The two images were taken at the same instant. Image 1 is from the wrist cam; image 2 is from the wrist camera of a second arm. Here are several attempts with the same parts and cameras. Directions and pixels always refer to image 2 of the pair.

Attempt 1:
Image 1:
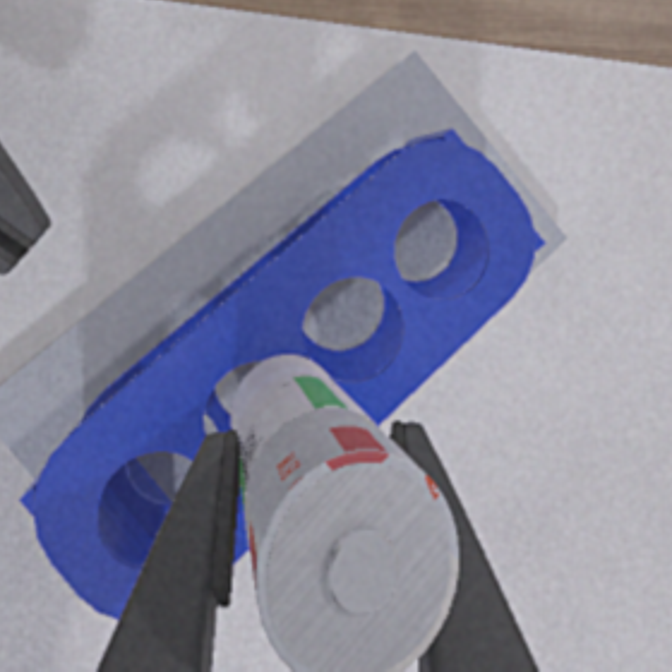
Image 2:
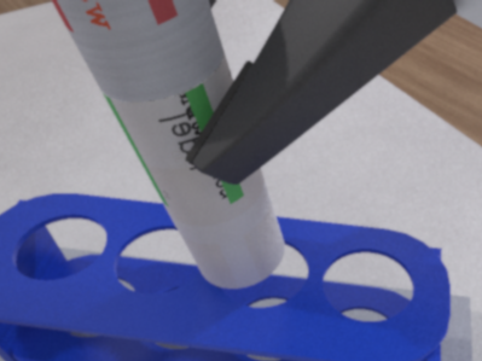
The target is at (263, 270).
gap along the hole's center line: 3.0 mm

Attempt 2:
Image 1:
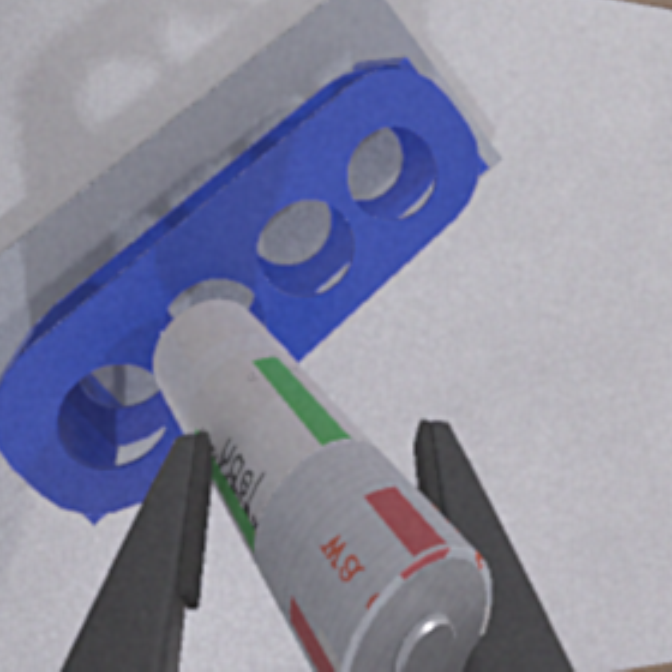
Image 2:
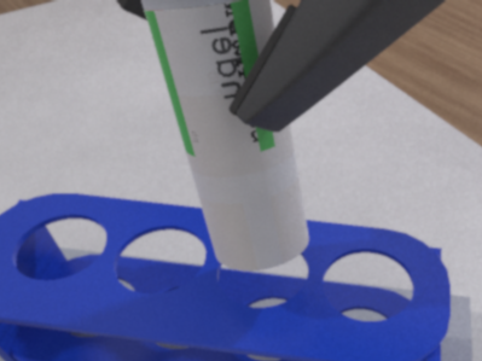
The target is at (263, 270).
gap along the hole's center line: 10.7 mm

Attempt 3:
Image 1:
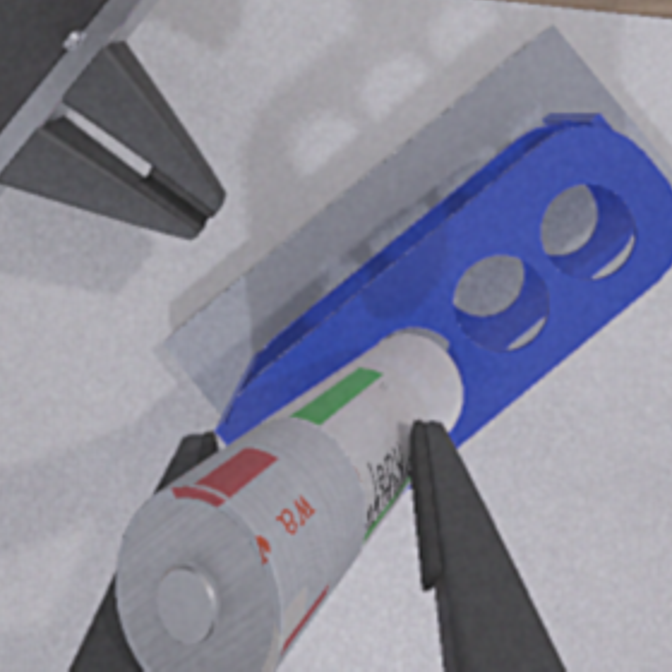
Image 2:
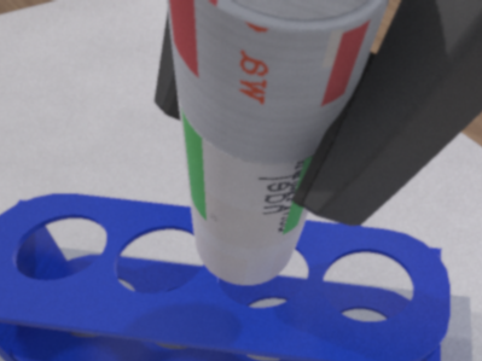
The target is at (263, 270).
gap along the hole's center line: 15.1 mm

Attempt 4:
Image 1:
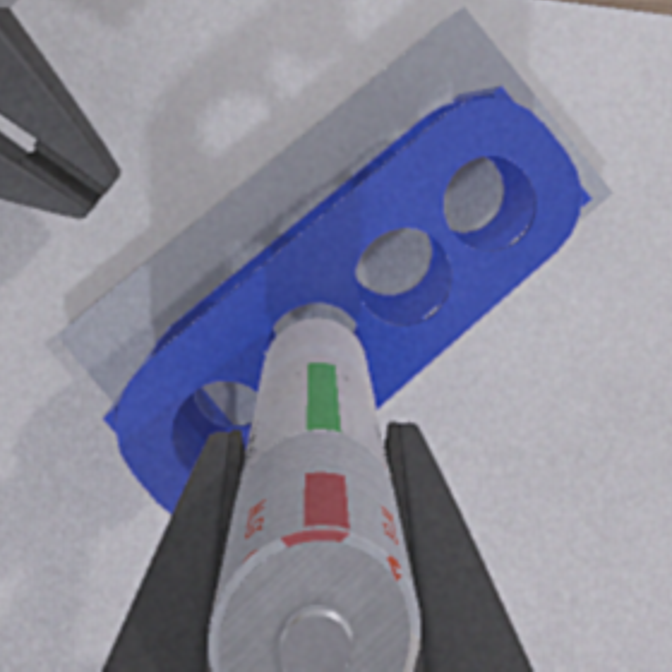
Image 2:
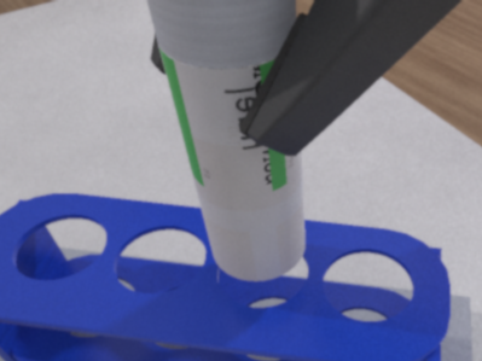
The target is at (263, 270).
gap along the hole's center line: 8.9 mm

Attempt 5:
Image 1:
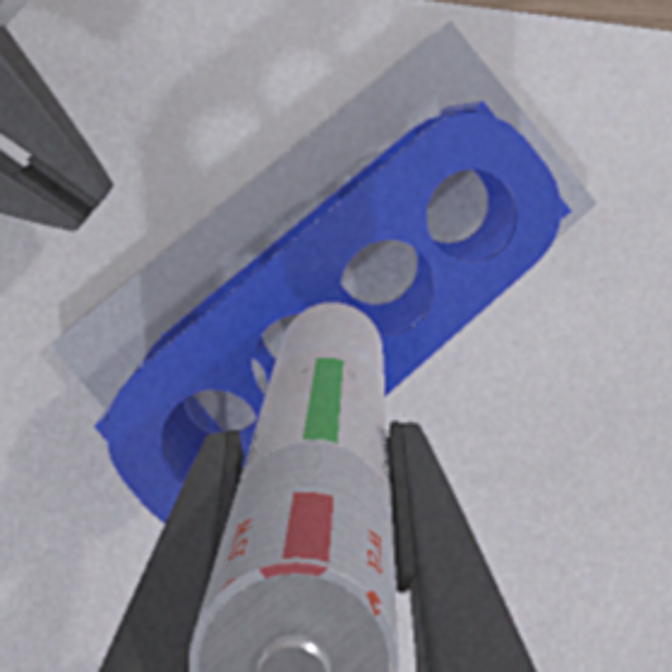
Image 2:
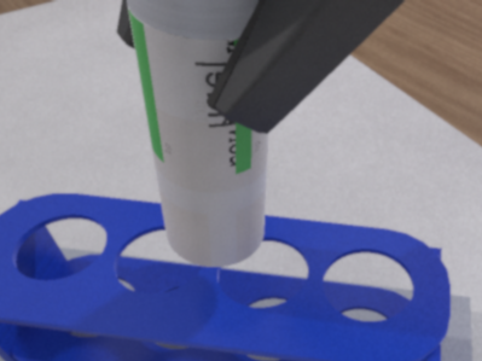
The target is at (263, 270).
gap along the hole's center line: 13.1 mm

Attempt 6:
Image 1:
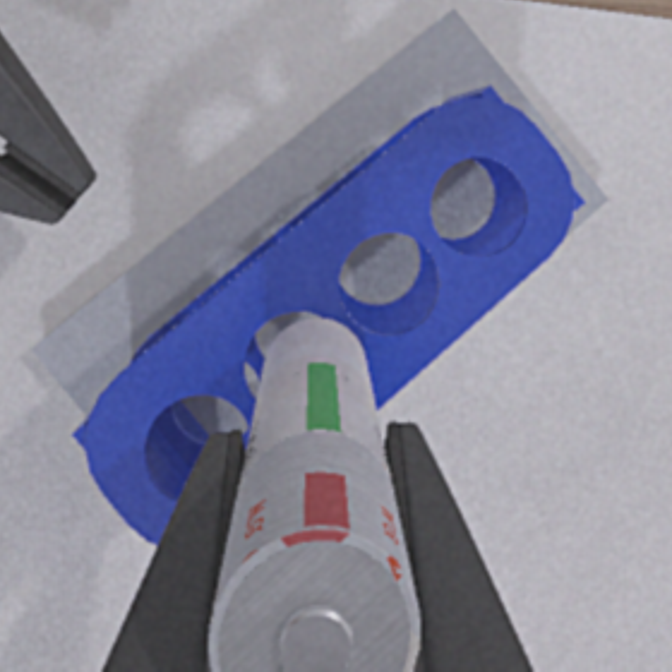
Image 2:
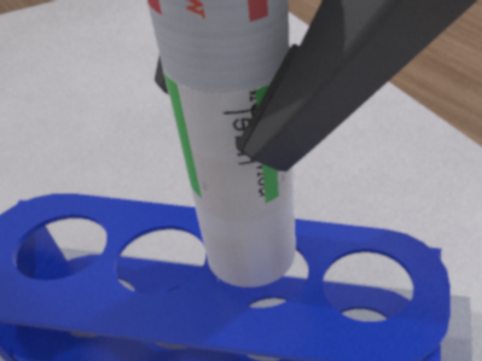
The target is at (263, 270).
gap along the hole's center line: 2.6 mm
